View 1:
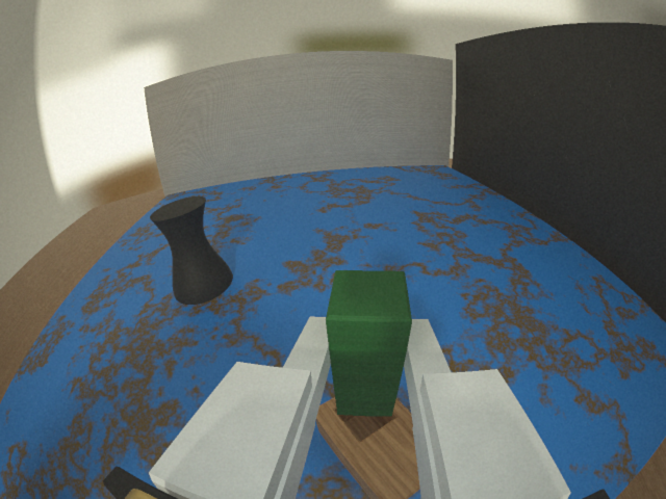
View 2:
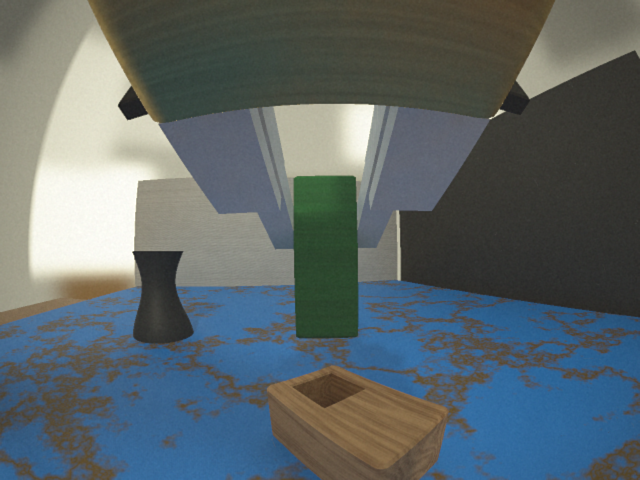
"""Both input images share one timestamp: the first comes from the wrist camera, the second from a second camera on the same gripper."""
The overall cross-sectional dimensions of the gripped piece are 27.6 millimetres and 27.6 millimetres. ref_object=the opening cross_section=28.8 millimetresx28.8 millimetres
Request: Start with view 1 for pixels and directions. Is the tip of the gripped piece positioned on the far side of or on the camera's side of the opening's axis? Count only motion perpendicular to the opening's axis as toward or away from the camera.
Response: Camera's side
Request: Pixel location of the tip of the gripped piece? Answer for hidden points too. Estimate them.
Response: (365, 394)
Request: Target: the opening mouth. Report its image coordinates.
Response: (365, 413)
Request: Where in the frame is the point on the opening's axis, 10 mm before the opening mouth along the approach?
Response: (365, 406)
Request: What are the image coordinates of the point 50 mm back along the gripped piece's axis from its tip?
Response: (368, 334)
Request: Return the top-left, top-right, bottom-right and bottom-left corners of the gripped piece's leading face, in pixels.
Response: (344, 374), (388, 376), (389, 415), (340, 413)
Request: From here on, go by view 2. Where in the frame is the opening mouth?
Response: (328, 387)
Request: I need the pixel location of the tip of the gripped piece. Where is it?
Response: (327, 330)
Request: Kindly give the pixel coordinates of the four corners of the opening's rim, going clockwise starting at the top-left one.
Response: (291, 385), (331, 371), (365, 387), (324, 406)
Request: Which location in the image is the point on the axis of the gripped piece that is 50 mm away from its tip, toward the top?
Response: (325, 228)
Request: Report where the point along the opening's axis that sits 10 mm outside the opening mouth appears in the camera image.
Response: (328, 371)
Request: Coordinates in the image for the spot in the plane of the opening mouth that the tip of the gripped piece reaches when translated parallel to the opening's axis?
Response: (328, 391)
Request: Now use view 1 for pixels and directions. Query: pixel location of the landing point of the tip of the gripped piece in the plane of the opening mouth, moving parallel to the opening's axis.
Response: (364, 420)
